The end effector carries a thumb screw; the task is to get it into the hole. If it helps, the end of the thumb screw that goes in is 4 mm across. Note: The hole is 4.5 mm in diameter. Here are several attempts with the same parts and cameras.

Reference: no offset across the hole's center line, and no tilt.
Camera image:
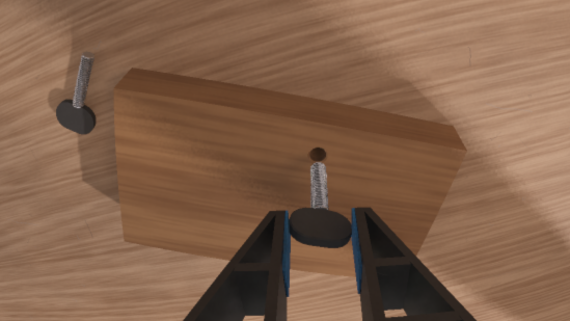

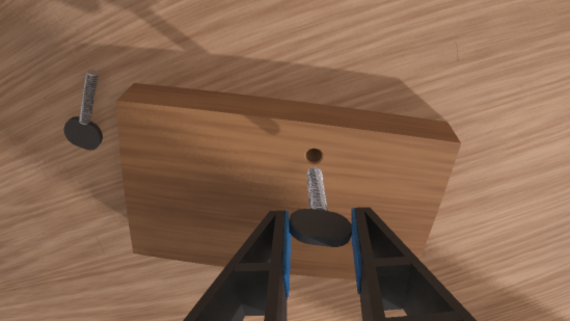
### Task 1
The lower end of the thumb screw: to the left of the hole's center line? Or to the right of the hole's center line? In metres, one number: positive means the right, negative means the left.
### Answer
0.0000
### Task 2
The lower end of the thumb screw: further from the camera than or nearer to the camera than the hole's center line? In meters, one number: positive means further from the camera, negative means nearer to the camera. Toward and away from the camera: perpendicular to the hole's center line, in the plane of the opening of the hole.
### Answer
0.0002
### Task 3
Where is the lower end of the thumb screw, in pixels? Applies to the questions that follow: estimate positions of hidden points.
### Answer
(314, 173)
